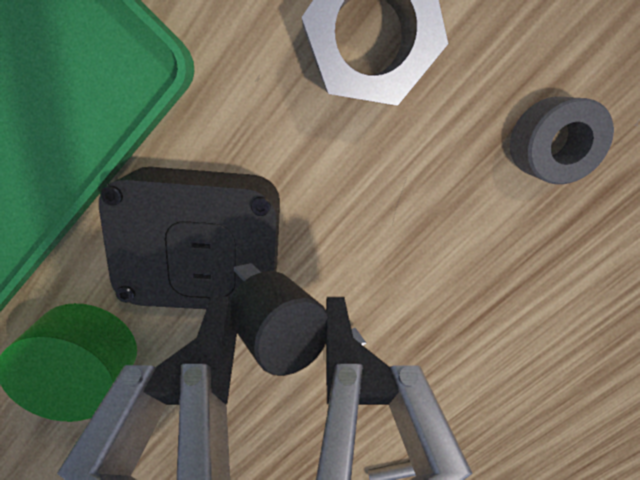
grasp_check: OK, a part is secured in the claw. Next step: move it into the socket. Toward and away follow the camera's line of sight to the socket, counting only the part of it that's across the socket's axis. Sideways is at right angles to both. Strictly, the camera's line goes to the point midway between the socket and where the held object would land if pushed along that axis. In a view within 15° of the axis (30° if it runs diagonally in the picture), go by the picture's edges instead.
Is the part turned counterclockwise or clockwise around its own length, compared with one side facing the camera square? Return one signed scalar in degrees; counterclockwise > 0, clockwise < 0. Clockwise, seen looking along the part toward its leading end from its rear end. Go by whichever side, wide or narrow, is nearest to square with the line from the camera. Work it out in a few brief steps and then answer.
Across its leading end, its midline runs from (235,285) to (252,281)
Square to the camera, that would run from (236,289) to (250,277)
So it's rolled about 34° clockwise
Answer: -34

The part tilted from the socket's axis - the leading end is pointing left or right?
left

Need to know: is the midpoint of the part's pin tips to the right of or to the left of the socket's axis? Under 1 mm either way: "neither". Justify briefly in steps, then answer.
Leading end at (243,283), socket at (201,261)
Gap along the axis ≈ 8.8 mm
Pushed straight in, it lands at (247,271)
Its miss has a component of 46.1 px right
Scale that way ≈ 2.74 px/mm
Offset = 46.1 / 2.74 = 16.8 mm
Answer: right

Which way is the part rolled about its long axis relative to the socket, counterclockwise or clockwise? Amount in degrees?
4° counterclockwise

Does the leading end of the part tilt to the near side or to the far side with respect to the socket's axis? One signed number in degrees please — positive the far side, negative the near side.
17

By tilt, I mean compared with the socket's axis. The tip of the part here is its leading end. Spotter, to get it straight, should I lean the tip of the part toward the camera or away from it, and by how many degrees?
Toward the camera, 17°
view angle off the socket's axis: 31°
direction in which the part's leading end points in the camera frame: [-0.51, -0.28, 0.81]
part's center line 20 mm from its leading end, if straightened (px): (233,316)
